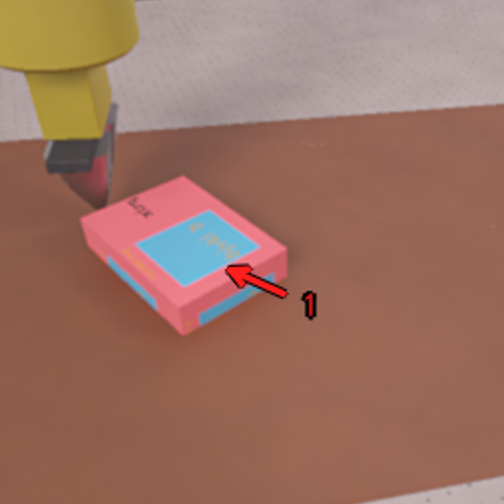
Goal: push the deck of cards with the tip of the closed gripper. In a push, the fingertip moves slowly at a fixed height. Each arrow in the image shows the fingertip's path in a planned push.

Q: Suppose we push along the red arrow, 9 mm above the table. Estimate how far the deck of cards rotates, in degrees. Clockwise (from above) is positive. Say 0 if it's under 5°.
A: 0
